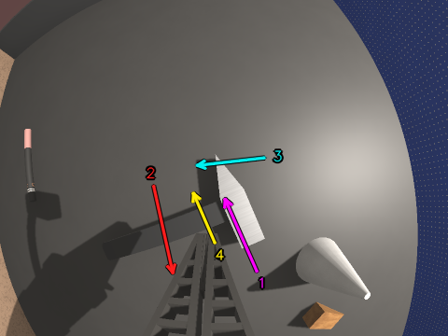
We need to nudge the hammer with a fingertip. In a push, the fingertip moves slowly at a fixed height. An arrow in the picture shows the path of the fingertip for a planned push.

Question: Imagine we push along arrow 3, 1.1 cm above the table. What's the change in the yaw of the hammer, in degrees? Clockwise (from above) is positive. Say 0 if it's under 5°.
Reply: -35

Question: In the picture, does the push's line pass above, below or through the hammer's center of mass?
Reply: Above it

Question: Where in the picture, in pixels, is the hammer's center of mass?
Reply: [229, 210]

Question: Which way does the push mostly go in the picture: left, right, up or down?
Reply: left

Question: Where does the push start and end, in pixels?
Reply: From [264, 157] to [197, 165]
